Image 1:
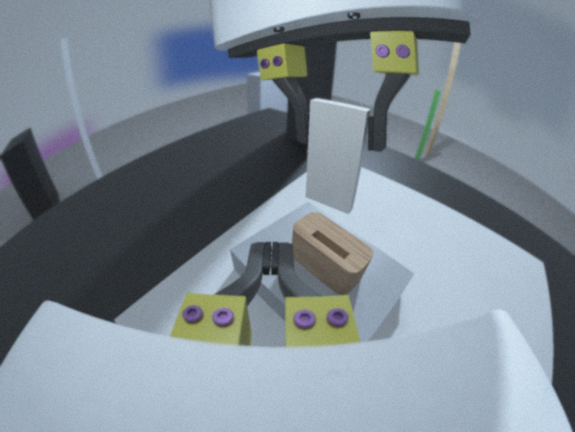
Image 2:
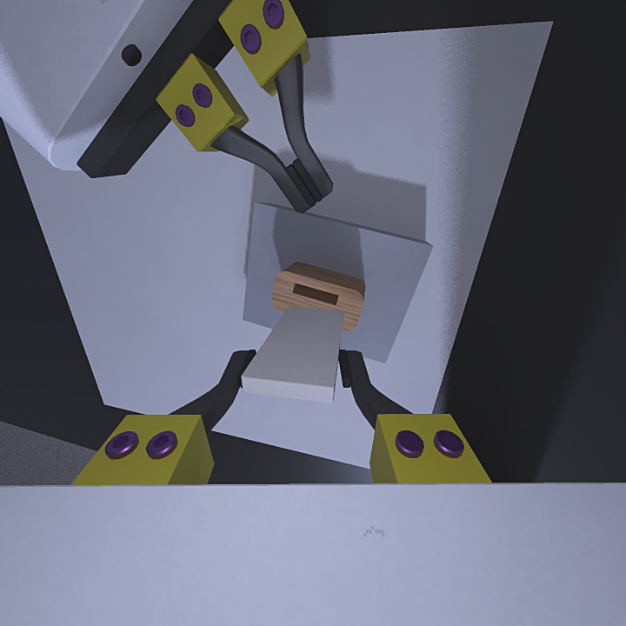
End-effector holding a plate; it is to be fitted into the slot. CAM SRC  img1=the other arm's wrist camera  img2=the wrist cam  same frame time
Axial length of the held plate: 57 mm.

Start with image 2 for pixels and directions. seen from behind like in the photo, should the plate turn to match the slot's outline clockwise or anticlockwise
clockwise
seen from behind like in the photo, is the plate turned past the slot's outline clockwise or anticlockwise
anticlockwise
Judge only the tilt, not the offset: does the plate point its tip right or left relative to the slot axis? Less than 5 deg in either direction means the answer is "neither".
neither
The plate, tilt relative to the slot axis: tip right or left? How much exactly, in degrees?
4 deg left
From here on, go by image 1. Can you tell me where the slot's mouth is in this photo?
(330, 244)
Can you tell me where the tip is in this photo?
(328, 203)
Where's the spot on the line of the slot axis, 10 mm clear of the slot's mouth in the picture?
(333, 233)
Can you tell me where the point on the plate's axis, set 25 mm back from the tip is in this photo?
(333, 164)
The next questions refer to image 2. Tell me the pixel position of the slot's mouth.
(315, 294)
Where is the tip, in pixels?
(315, 313)
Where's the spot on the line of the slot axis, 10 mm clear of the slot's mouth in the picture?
(311, 299)
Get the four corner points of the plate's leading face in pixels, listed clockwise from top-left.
(288, 306), (344, 310), (343, 321), (288, 317)
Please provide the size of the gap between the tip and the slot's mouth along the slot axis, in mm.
31.6
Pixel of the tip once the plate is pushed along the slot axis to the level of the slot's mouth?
(326, 294)
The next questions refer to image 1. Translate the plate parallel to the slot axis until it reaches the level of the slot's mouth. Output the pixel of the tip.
(320, 239)
